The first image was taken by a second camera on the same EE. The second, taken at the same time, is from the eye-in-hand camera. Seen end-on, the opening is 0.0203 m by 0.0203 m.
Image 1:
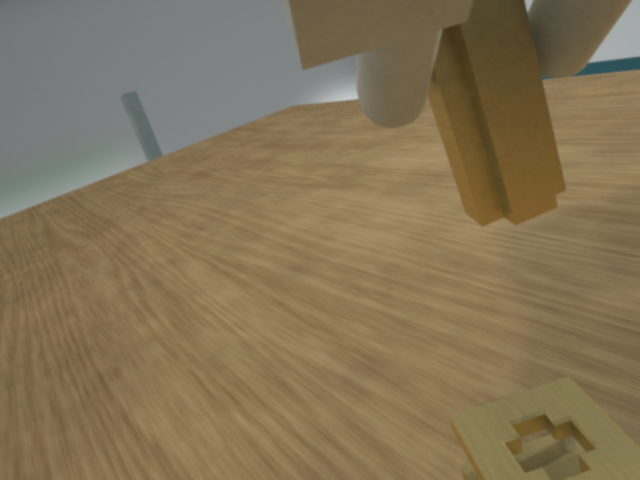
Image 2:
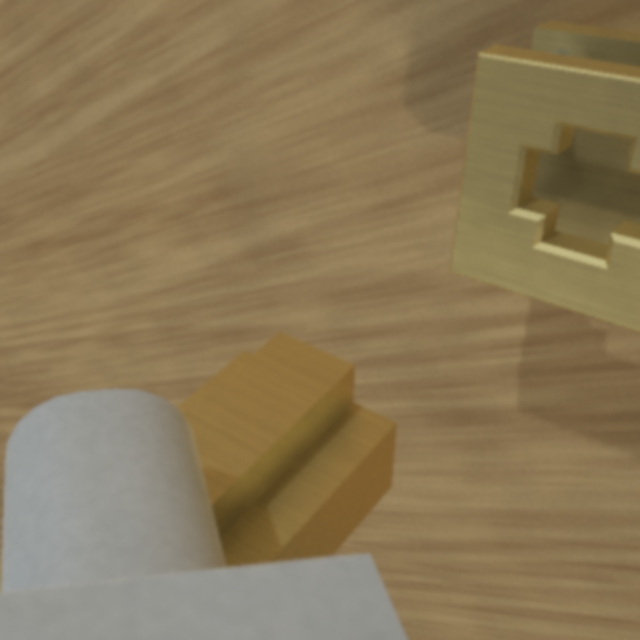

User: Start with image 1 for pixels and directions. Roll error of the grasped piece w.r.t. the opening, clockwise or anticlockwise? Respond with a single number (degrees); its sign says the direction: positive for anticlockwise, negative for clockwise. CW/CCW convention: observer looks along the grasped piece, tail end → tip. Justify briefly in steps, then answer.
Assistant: Across its tip, its midline runs from (473, 219) to (554, 184)
Matched to the opening, that would run from (474, 220) to (553, 184)
So it's rolled about 2° clockwise
So: -2
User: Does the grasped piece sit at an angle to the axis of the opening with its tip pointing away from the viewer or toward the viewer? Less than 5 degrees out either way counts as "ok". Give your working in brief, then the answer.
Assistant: Tip at (513, 202)
30 mm back along its center line: (477, 67)
If it were straight, that would be at (495, 60)
The difference has a component of 1.3 px toward the viewer
At about 0.76 px/mm, that's 1.3 / 0.76 = 1.7 mm
Its tail end leans asin(1.7 / 30) = 3° that way, so its tip points away from the viewer
So: ok
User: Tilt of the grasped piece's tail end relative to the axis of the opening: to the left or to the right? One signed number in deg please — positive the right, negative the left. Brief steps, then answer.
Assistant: Tip at (513, 202)
30 mm back along its center line: (477, 67)
If it were straight, that would be at (495, 60)
The difference has a component of 19.3 px to the left
At about 5.59 px/mm, that's 19.3 / 5.59 = 3.5 mm
Its tail end leans asin(3.5 / 30) = 7° that way, so its tip points to the right
So: -7
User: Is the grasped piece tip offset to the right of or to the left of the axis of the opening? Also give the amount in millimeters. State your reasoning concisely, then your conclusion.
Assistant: Tip at (513, 202), opening at (548, 443)
Gap along the axis ≈ 73.5 mm
Pushed straight in, it lands at (544, 444)
Its miss has a component of 4.0 px to the left
Scale that way ≈ 3.98 px/mm
Offset = 4.0 / 3.98 = 1.0 mm
So: 1.0 mm left
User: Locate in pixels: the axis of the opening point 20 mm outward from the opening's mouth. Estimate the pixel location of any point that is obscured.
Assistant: (541, 388)
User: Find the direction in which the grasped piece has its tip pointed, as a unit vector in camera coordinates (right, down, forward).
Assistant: [0.39, 0.84, 0.38]
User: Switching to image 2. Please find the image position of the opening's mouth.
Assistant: (581, 195)
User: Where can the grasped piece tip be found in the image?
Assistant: (315, 416)
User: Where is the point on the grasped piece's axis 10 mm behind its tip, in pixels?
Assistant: (258, 473)
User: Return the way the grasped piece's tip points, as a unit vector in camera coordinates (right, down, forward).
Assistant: [0.65, -0.48, 0.59]
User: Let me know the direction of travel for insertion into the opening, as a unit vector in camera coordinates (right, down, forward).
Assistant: [0.66, -0.37, 0.65]
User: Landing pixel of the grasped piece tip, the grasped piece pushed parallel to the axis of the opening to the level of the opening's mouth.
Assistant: (579, 201)
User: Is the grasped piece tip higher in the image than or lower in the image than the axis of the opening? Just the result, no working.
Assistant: lower
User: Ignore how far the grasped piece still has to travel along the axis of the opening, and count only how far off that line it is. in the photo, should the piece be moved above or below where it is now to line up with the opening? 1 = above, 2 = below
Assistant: 1
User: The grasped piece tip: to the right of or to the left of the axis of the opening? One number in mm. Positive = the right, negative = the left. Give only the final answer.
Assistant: -0.1
